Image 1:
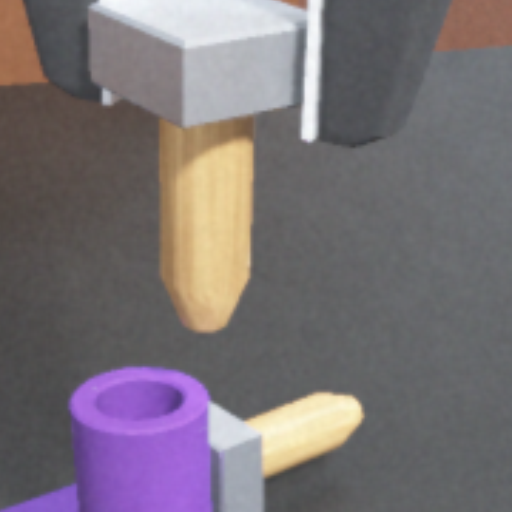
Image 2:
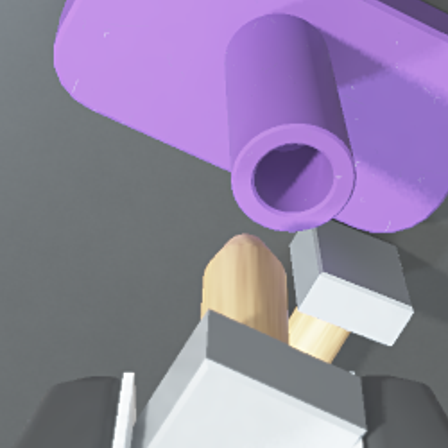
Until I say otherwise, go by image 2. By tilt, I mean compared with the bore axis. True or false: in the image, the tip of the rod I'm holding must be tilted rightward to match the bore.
False
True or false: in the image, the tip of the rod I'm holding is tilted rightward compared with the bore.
True
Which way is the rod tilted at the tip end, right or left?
Right
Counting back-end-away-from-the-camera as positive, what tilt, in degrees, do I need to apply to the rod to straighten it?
2 degrees
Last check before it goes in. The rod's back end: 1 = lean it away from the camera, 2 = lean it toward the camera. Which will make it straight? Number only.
1
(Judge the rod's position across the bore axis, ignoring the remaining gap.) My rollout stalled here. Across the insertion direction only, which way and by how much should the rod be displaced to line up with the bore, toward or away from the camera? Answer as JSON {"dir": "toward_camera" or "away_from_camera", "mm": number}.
{"dir": "toward_camera", "mm": 3.2}
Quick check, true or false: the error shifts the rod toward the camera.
False
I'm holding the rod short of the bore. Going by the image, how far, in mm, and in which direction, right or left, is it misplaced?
6.8 mm, left
